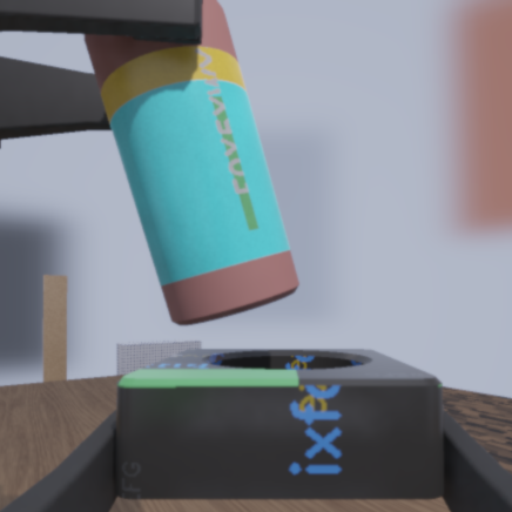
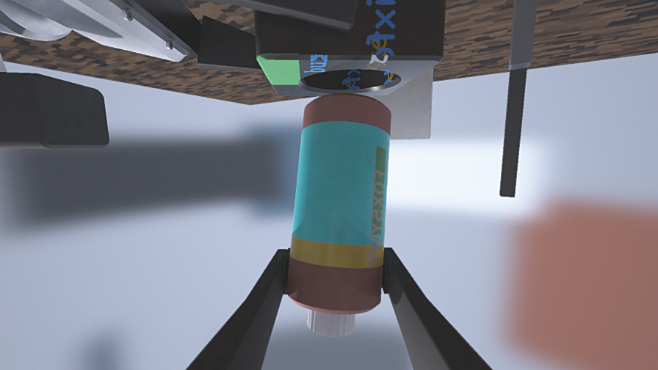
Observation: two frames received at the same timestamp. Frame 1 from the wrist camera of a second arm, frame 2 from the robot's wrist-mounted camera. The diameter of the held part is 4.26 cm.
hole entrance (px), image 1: [286, 357]
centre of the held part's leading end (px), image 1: [238, 307]
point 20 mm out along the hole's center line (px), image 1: [286, 297]
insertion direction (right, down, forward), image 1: [0.00, 1.00, -0.03]
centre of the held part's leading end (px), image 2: [347, 111]
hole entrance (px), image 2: [348, 83]
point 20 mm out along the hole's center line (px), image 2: [348, 121]
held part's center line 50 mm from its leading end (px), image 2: [339, 212]
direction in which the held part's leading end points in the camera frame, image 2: [0.08, -0.99, 0.12]
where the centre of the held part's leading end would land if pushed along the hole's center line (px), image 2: [347, 76]
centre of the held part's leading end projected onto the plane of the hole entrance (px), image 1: [237, 359]
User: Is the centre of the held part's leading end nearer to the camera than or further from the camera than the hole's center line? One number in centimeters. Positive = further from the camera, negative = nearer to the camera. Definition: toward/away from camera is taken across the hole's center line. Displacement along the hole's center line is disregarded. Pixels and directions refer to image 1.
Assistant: -0.27
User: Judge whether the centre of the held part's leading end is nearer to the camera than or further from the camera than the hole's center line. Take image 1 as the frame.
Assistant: nearer
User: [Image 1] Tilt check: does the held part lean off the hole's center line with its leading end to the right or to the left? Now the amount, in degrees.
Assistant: right, 16 degrees
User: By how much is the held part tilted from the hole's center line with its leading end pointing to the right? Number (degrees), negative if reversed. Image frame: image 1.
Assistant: 16
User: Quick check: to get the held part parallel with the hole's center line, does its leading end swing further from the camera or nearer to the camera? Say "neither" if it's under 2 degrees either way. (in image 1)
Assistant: nearer
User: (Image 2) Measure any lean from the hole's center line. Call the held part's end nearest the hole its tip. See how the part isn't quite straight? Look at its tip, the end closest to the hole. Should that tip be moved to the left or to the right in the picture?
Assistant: Left
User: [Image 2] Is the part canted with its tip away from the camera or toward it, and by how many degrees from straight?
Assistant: Tip away from the camera, 17°
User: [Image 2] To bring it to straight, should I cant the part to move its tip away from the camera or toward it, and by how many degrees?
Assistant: Tip toward the camera, 17°
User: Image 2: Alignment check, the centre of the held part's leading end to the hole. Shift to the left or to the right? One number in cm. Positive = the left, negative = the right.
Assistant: -0.07
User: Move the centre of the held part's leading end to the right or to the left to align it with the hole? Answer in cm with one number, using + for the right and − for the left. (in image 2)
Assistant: 0.07
